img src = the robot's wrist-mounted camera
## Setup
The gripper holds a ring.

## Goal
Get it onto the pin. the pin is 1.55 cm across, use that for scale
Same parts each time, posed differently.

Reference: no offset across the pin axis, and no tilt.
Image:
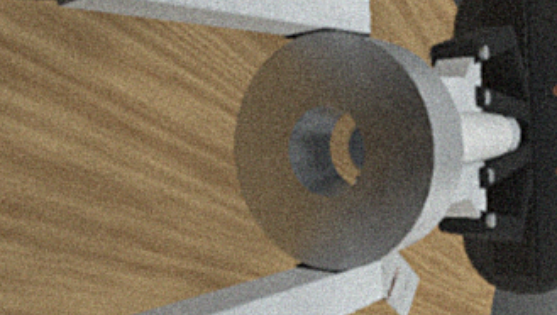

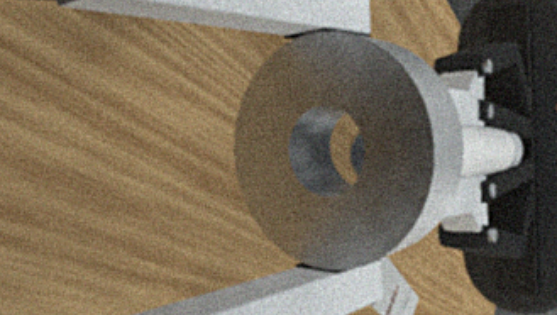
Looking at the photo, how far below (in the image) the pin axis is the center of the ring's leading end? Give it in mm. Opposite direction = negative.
-1.9
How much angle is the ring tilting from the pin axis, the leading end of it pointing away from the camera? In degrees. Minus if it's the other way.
0
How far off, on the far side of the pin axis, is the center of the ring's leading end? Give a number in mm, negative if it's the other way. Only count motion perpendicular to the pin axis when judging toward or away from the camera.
0.8
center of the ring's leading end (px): (364, 147)
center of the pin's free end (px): (371, 155)
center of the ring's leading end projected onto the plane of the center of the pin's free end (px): (368, 147)
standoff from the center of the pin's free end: 1.8 mm

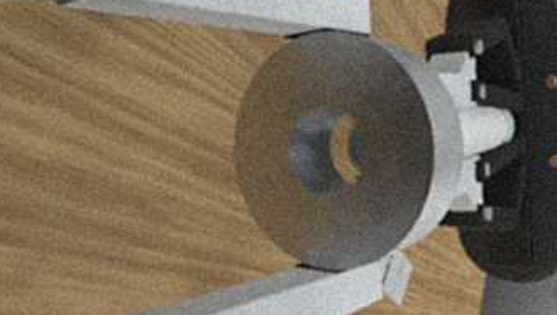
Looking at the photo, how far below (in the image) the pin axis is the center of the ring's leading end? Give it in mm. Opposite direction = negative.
-0.3
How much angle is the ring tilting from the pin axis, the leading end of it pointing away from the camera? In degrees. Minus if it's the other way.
-1
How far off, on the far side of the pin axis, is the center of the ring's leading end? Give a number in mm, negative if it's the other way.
-0.3
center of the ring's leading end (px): (364, 147)
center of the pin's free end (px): (369, 147)
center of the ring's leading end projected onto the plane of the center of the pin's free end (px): (370, 146)
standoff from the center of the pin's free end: 2.9 mm

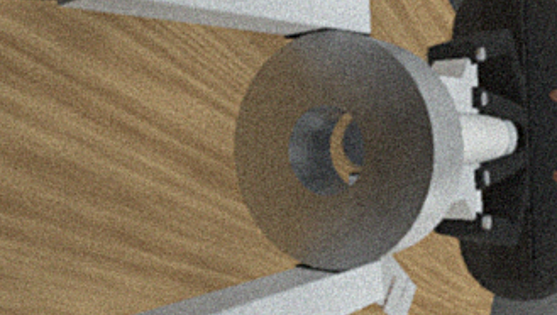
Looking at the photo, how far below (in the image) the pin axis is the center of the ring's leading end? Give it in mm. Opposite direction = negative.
1.4
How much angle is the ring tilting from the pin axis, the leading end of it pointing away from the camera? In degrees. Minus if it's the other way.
0
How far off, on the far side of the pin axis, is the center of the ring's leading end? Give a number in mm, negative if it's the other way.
-1.0
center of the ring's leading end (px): (364, 148)
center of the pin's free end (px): (363, 142)
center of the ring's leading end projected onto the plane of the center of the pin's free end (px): (366, 148)
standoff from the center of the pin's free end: 1.2 mm
